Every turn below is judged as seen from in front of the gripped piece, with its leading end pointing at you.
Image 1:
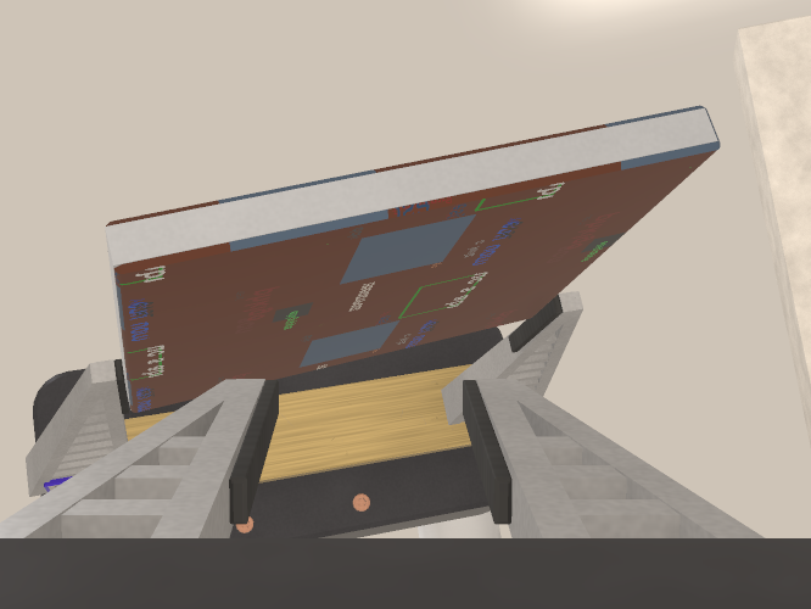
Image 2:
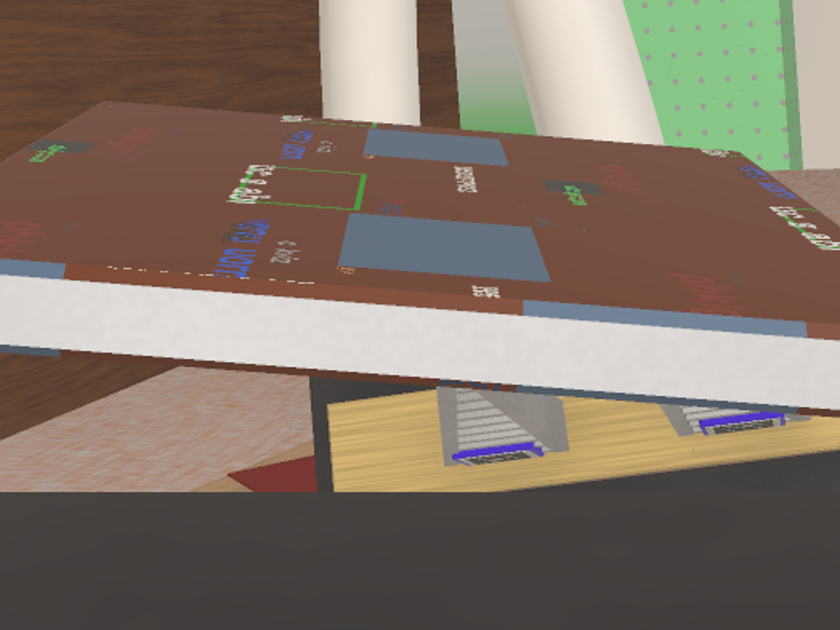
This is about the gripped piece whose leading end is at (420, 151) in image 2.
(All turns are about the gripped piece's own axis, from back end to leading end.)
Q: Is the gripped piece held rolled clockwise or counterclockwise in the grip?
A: counterclockwise
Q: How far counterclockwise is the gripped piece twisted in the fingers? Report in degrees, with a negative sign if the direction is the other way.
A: 4.6
